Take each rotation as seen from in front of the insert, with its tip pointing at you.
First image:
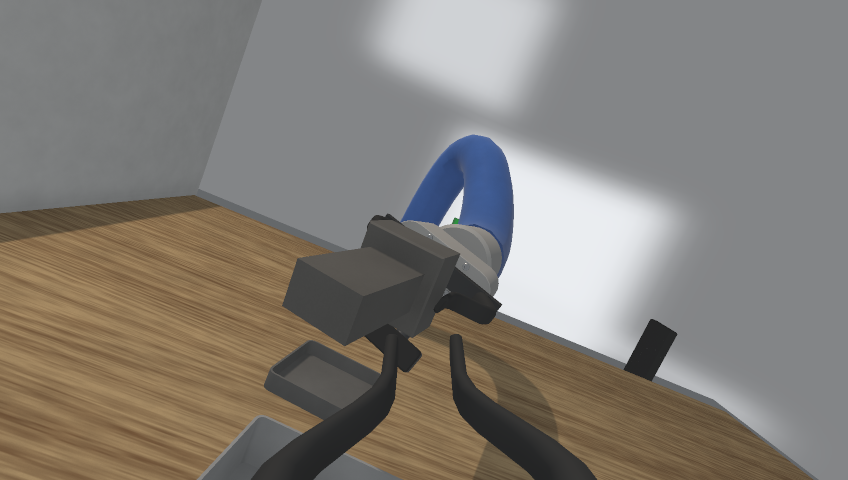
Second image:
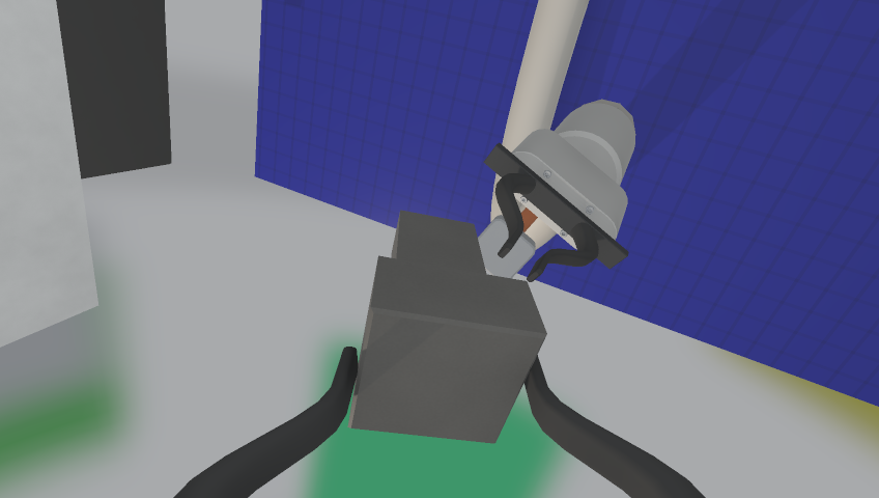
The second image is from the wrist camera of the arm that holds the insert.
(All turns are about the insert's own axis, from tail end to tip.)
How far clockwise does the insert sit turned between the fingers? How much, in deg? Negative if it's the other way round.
-13
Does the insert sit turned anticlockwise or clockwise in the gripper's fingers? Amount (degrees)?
Anticlockwise, 13 degrees
